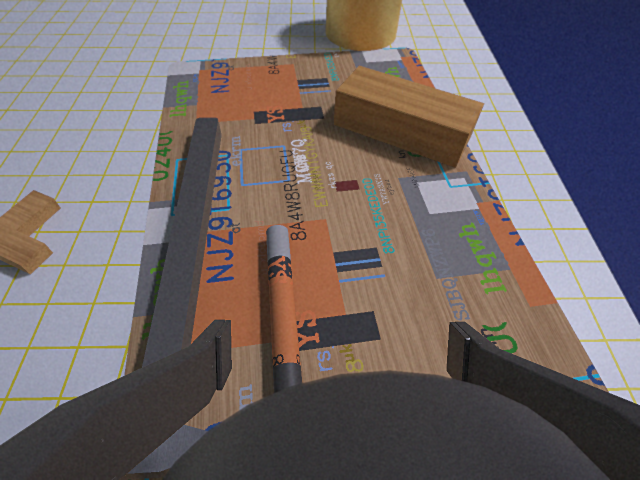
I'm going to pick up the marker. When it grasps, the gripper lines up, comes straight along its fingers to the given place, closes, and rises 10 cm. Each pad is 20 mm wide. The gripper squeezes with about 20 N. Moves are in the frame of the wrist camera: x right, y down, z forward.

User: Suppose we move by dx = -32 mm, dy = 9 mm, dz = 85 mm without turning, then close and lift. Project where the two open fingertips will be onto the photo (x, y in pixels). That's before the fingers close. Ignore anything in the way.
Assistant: (210, 321) and (348, 322)

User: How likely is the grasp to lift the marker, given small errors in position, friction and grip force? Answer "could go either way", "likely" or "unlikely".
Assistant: likely

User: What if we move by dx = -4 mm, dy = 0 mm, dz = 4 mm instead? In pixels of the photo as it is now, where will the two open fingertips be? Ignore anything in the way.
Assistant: (223, 342) and (434, 344)

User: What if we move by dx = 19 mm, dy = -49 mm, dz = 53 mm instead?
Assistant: (291, 221) and (450, 223)
